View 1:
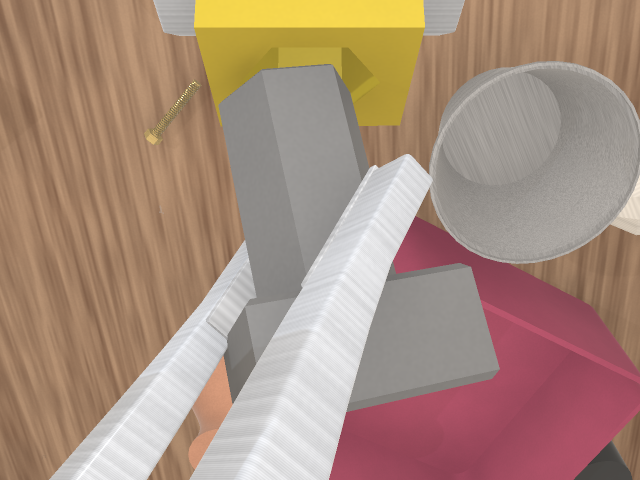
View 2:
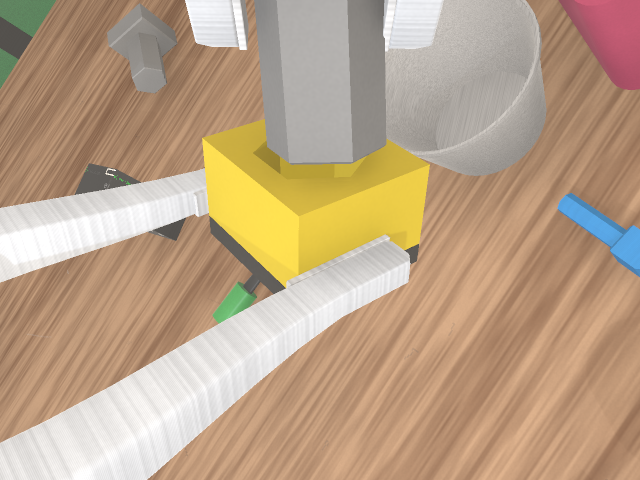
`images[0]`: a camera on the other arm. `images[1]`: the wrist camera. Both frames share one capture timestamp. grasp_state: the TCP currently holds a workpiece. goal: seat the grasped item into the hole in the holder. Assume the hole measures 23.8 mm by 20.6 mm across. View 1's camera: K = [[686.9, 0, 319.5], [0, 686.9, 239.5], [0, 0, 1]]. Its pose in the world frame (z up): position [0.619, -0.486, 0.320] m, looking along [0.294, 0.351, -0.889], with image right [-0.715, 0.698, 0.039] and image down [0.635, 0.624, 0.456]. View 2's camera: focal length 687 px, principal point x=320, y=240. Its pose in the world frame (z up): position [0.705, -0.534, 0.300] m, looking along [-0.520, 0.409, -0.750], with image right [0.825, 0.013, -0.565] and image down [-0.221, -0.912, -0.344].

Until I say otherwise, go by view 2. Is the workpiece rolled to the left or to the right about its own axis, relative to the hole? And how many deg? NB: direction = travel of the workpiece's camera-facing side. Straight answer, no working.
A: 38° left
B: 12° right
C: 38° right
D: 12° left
D

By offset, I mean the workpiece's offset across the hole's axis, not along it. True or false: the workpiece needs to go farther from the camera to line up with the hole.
True

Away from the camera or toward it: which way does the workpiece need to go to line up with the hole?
away

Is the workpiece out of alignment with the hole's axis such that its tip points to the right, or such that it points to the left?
right

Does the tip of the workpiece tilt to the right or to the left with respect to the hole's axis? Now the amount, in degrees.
right, 4°

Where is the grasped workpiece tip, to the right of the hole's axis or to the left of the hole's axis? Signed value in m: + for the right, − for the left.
0.0025

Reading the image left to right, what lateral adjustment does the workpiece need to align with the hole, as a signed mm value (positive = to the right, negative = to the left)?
-2.5 mm

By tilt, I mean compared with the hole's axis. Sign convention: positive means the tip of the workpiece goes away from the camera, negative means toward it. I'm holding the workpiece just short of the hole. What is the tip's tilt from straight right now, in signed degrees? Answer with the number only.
-12

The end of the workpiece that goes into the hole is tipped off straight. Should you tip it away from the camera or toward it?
away

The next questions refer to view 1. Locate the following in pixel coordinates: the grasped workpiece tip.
x=285, y=95

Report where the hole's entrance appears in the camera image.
x=310, y=82

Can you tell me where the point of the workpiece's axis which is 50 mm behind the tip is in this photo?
x=353, y=394

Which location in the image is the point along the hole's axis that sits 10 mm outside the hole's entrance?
x=310, y=136

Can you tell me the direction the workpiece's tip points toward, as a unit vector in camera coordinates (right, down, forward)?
[-0.22, -0.95, 0.24]

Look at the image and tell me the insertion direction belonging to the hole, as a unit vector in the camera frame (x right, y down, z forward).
[-0.01, -0.95, 0.31]

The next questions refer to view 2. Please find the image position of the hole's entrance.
x=313, y=150

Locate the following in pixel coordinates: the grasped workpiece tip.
x=326, y=148

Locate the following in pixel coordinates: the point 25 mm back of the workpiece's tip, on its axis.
x=319, y=11

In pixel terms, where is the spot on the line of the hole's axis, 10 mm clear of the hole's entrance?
x=314, y=104

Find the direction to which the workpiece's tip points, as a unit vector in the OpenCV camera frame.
[0.05, 0.91, 0.42]

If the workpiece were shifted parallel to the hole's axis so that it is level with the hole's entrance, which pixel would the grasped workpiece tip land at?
x=326, y=159

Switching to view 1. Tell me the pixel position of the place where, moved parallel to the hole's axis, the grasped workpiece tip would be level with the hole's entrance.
x=285, y=83

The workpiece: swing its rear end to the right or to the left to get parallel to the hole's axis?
left

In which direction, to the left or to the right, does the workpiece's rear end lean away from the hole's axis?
right
